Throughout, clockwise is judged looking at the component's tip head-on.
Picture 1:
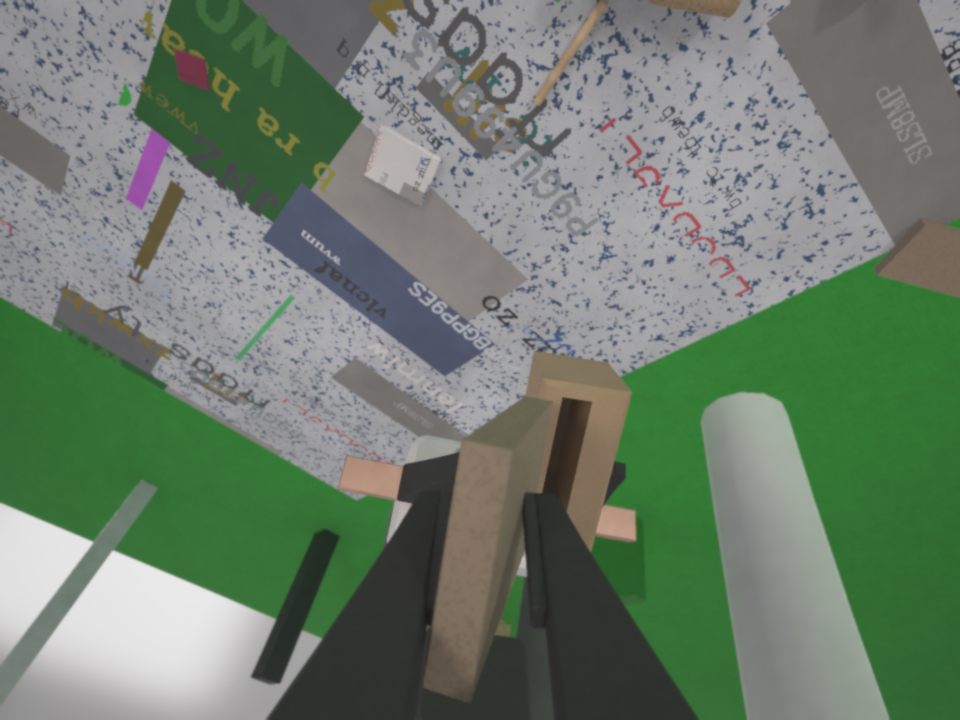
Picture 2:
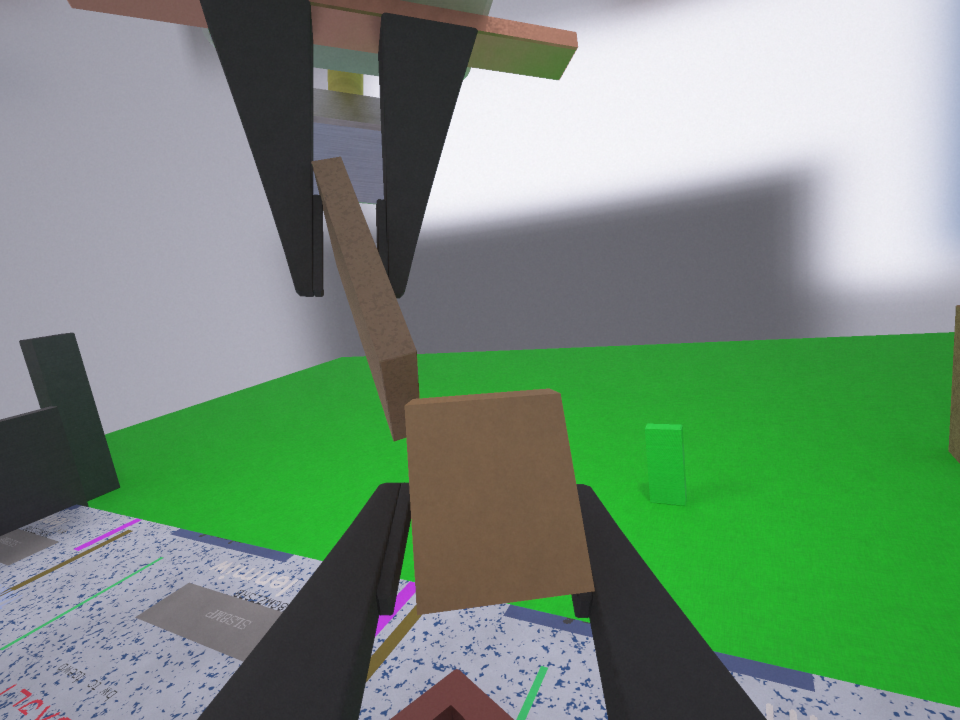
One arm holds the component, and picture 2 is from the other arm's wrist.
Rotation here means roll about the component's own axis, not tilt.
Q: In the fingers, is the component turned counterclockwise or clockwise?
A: counterclockwise
